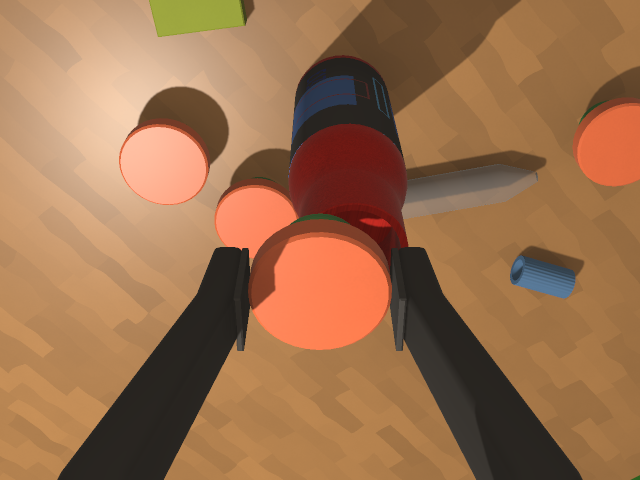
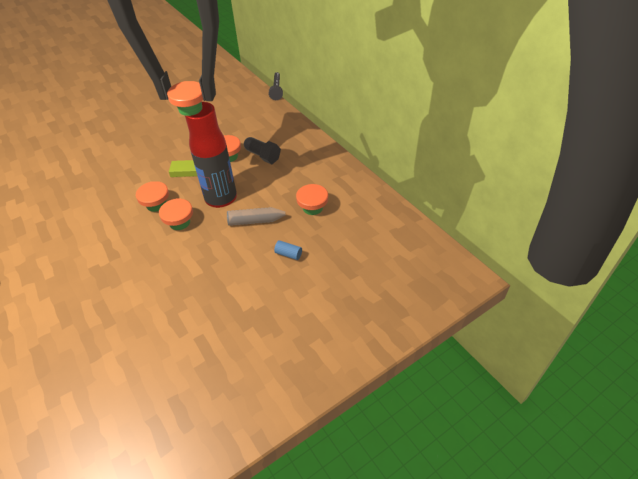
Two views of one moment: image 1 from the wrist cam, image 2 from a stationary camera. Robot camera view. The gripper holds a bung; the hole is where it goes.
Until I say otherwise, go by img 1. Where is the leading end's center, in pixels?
(319, 250)
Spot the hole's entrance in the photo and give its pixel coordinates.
(353, 252)
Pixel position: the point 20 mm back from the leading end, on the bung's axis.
(320, 287)
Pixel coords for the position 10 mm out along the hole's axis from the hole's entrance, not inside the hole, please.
(354, 269)
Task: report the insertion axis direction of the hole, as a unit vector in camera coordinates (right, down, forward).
[0.00, -0.52, 0.86]
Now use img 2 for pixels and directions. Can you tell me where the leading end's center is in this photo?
(190, 109)
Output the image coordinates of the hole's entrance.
(199, 109)
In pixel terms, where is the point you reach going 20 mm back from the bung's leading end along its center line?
(186, 93)
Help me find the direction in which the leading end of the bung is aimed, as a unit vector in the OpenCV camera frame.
[0.03, 0.67, 0.74]
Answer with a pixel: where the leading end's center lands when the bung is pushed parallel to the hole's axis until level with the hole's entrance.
(190, 109)
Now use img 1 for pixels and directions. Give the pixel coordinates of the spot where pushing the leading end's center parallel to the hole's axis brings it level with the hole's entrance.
(319, 250)
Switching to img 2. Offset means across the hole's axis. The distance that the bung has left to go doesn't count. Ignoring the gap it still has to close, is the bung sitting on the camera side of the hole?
No
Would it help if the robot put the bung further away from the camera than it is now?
No
